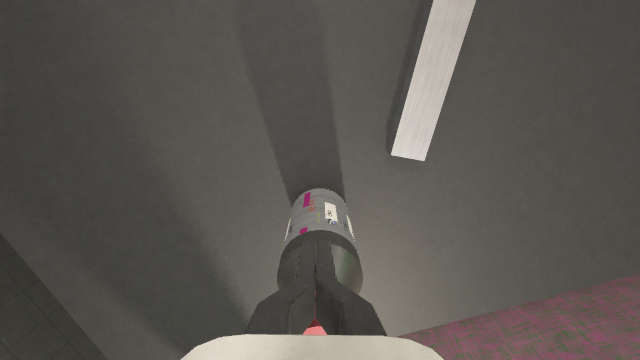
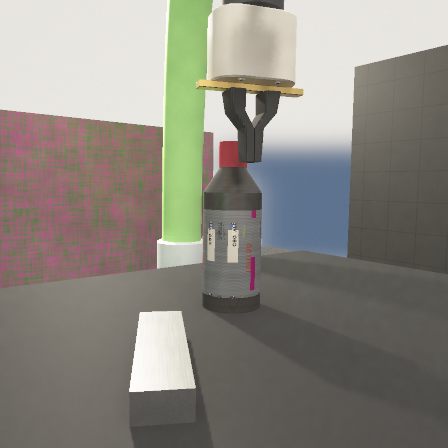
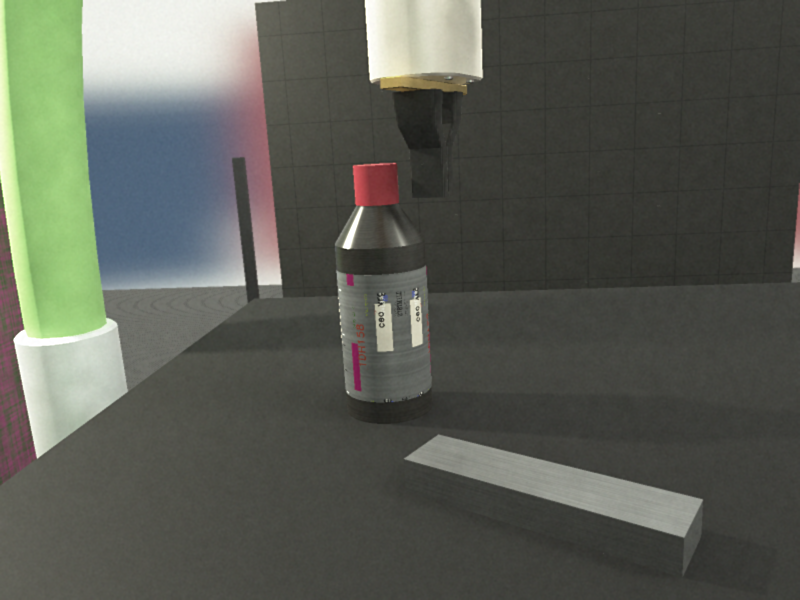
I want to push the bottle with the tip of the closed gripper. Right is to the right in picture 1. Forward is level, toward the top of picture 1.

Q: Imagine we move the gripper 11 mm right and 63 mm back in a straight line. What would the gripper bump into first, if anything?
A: The bottle
